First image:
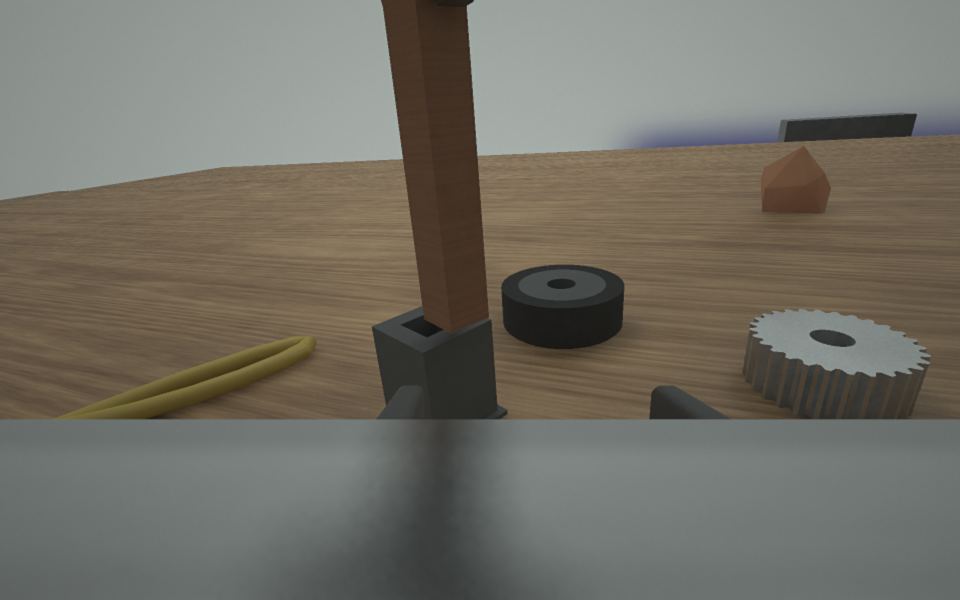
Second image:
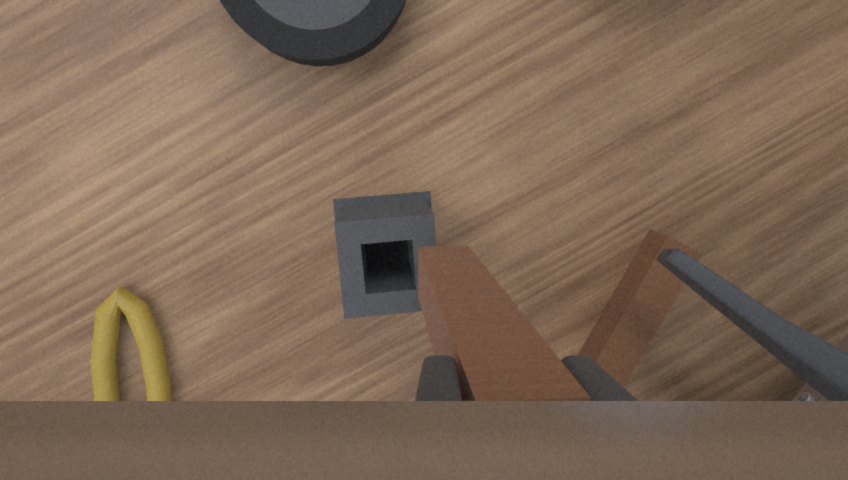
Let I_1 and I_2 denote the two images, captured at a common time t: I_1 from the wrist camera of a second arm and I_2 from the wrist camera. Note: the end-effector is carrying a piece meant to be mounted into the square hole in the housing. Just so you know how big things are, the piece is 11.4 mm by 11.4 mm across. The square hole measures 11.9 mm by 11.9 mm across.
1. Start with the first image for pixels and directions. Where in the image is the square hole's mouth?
(431, 323)
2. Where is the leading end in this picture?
(456, 318)
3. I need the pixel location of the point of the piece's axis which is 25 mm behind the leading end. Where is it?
(445, 216)
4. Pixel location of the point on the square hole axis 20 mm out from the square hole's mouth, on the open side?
(421, 251)
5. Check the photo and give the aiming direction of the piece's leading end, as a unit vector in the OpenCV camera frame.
[0.08, 0.92, 0.38]
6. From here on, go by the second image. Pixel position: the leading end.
(443, 271)
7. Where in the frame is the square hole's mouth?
(388, 266)
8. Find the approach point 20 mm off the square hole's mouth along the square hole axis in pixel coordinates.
(391, 289)
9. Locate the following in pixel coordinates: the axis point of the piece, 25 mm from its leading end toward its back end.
(458, 302)
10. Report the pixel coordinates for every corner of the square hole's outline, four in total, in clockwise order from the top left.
(360, 244), (412, 239), (416, 289), (365, 294)
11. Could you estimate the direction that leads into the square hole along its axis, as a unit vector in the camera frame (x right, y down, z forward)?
[-0.08, -0.18, 0.98]
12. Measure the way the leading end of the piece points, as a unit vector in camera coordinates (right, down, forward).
[-0.08, -0.18, 0.98]
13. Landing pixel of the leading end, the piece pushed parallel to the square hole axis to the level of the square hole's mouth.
(440, 265)
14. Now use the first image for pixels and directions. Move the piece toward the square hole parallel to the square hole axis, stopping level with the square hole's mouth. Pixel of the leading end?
(458, 337)
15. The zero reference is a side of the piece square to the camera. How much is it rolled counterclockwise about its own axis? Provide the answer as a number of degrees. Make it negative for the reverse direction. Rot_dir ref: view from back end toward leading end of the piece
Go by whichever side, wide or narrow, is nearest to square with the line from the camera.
34.4
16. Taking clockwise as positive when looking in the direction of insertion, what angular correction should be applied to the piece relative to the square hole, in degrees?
-4.3°
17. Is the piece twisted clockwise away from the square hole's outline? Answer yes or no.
Yes
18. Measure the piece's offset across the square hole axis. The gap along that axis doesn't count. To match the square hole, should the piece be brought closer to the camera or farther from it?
Farther
